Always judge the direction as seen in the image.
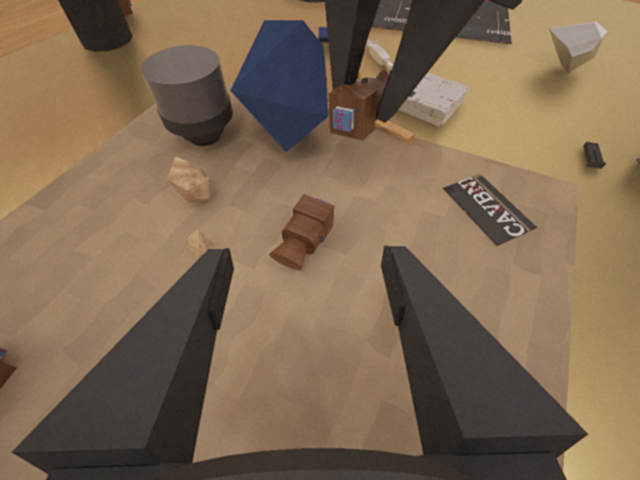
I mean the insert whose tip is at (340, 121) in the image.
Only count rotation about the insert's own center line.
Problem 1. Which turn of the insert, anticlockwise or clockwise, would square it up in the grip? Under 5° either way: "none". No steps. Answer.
clockwise
